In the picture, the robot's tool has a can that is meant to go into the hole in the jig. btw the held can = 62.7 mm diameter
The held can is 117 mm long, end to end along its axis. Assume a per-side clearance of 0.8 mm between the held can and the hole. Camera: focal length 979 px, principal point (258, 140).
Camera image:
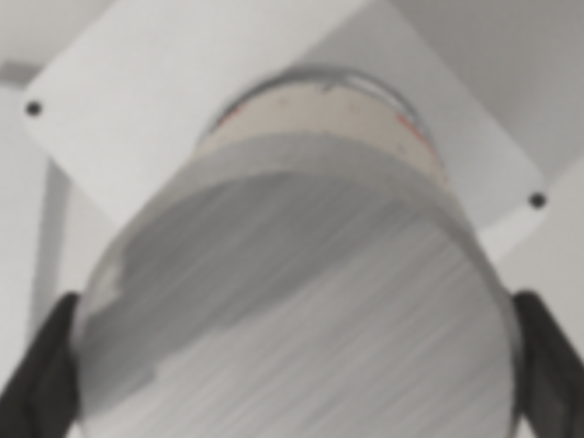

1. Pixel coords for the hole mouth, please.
(315, 192)

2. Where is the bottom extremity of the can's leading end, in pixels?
(316, 313)

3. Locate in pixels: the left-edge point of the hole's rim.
(194, 191)

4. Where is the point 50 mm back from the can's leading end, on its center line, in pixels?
(310, 254)

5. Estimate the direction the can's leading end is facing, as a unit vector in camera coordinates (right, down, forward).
[0.09, -0.15, 0.98]

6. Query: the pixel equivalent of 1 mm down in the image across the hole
3.7

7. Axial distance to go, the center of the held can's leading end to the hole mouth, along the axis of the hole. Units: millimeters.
Unclear when looking along the axis: roughly 0 to 21 mm. A side view would help.

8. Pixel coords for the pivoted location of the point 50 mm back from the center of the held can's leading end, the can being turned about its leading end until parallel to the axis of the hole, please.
(323, 255)

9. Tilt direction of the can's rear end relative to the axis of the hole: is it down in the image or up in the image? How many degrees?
0 degrees
